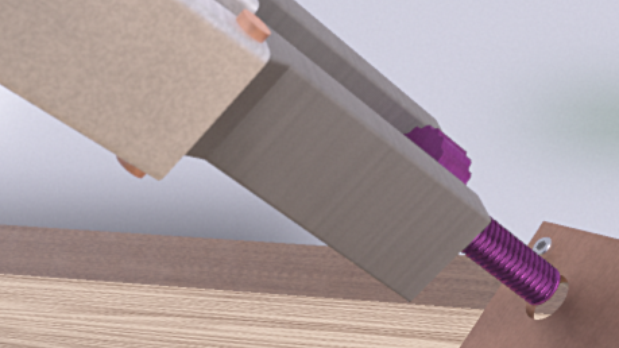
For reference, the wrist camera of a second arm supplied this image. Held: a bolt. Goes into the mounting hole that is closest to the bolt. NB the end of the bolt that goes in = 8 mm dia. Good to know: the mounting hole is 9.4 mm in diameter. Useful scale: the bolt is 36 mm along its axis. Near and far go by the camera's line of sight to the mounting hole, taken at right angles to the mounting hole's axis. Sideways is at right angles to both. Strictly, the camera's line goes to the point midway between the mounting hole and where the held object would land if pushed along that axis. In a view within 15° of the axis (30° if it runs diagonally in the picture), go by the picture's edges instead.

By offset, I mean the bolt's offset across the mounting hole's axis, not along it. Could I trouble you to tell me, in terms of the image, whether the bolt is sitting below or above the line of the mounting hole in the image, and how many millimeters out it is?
Above, 0.9 mm

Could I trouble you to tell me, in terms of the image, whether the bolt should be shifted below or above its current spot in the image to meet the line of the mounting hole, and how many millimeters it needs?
Below, 0.9 mm

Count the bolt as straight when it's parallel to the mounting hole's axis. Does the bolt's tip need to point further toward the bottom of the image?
Yes

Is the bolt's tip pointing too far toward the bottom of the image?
No

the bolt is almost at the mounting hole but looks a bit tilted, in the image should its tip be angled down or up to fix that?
its tip should be angled down.
